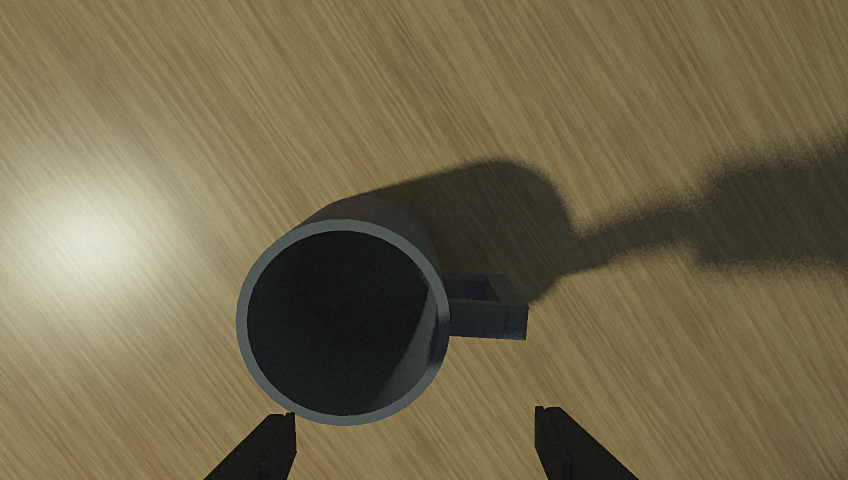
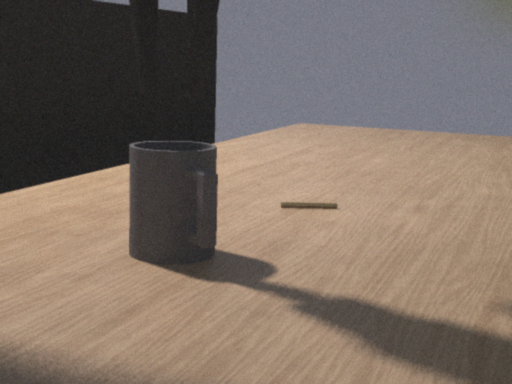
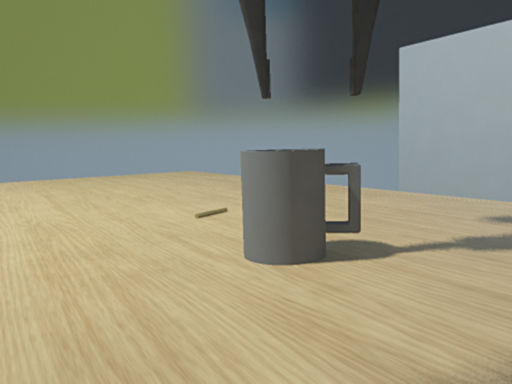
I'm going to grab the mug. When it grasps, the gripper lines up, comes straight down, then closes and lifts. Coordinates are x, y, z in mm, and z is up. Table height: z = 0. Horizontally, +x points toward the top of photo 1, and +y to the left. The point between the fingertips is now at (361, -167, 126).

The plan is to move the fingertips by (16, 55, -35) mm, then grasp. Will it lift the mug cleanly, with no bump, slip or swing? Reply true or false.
false
